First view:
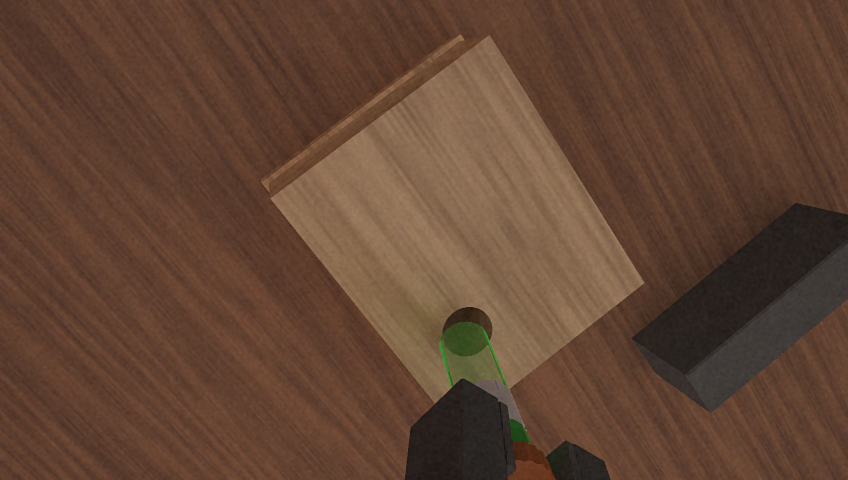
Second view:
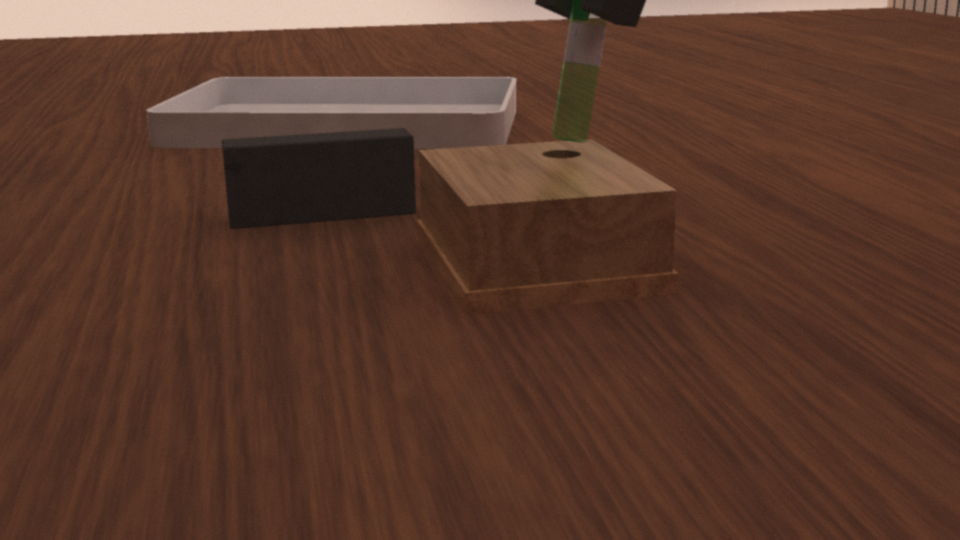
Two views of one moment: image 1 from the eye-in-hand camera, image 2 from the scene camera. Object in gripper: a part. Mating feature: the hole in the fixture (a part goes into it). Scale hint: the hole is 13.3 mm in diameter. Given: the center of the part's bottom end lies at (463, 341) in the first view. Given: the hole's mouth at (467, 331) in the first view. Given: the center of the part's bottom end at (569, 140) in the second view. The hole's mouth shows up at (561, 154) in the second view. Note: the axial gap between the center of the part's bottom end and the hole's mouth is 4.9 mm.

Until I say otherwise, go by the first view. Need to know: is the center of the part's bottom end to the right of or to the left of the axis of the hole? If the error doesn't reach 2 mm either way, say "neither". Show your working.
Tip at (463, 341), hole at (467, 331)
Gap along the axis ≈ 4.9 mm
Pushed straight in, it lands at (457, 334)
Its miss has a component of 9.8 px to the left
Scale that way ≈ 3.8 px/mm
Offset = 9.8 / 3.8 = 2.6 mm
Answer: left

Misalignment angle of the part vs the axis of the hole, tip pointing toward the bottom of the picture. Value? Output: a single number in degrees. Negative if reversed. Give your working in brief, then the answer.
Tip at (463, 341)
30 mm back along its center line: (489, 416)
If it were straight, that would be at (503, 391)
The difference has a component of 24.6 px toward the bottom of the picture
At about 4.47 px/mm, that's 24.6 / 4.47 = 5.5 mm
Its rear end leans asin(5.5 / 30) = 11° that way, so its tip points toward the top of the picture
Answer: -11
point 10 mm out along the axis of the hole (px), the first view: (479, 345)
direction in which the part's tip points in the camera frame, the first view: [-0.13, -0.39, 0.91]
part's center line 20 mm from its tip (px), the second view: (578, 80)
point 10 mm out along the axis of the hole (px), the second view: (561, 125)
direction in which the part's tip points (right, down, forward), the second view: [-0.14, 0.97, 0.19]
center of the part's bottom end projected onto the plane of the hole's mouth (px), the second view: (569, 154)

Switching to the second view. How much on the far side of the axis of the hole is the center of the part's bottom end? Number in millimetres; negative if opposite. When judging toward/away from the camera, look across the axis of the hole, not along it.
-0.4
